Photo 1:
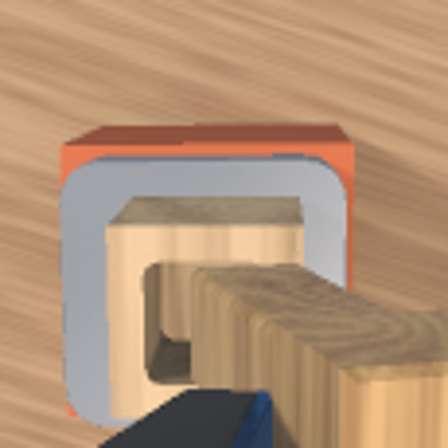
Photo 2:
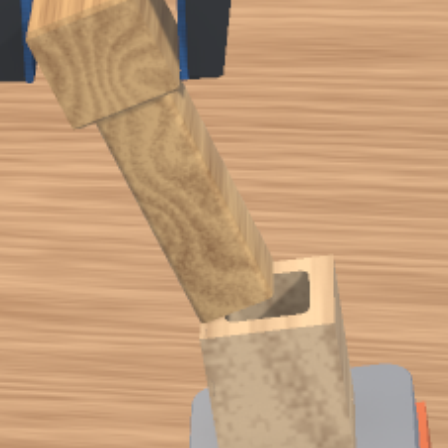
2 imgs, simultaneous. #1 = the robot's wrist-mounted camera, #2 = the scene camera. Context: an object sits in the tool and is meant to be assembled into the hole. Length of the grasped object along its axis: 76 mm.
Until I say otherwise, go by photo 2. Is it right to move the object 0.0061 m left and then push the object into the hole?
No. That move goes the wrong way. Tilt the object's rear end 15.9° right, pivoting on its tip. Move the object 0.0061 m right. Then push it straight in.

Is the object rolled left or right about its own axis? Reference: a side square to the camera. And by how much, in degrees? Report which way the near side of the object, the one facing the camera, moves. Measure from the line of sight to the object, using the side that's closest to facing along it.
14.7° left

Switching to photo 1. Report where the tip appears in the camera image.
(247, 324)

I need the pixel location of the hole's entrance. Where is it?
(205, 324)

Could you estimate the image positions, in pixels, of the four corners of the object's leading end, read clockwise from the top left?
(189, 268), (304, 262), (304, 378), (190, 386)

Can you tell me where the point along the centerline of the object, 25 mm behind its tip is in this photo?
(299, 364)

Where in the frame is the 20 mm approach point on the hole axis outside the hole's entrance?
(197, 357)

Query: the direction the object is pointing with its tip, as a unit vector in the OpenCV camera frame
[-0.30, -0.15, 0.94]

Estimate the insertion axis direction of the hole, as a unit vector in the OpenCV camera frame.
[-0.02, -0.16, 0.99]

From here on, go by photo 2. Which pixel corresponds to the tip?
(237, 290)

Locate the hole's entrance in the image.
(267, 296)

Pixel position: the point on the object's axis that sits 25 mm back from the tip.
(187, 194)

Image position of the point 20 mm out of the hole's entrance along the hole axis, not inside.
(253, 212)

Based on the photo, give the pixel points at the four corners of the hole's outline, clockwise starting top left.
(226, 279), (309, 269), (309, 313), (224, 323)

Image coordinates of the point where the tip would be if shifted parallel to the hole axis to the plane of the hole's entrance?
(238, 300)

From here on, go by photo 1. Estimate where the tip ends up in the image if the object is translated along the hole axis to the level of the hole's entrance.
(248, 320)

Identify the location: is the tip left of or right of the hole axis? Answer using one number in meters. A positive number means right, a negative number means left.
0.0061
